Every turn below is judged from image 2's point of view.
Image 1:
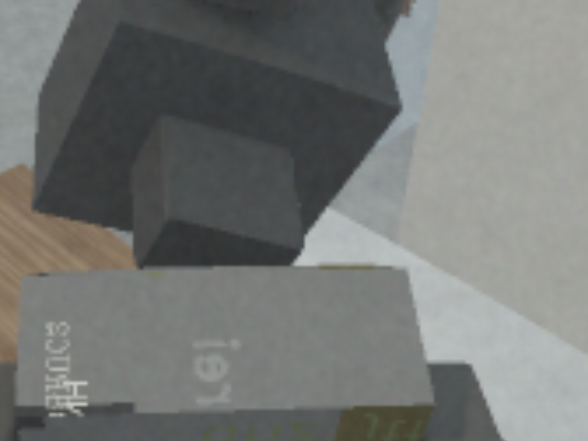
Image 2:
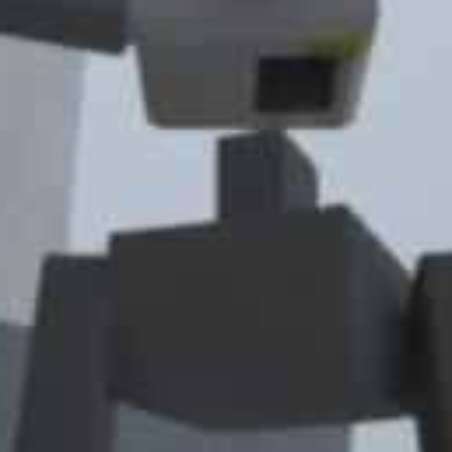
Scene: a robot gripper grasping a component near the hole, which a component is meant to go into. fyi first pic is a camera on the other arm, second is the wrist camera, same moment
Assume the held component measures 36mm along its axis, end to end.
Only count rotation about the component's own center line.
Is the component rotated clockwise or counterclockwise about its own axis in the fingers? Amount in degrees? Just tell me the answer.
22° counterclockwise
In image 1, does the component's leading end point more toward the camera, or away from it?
toward
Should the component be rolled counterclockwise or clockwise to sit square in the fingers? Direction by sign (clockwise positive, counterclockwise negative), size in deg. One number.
+22
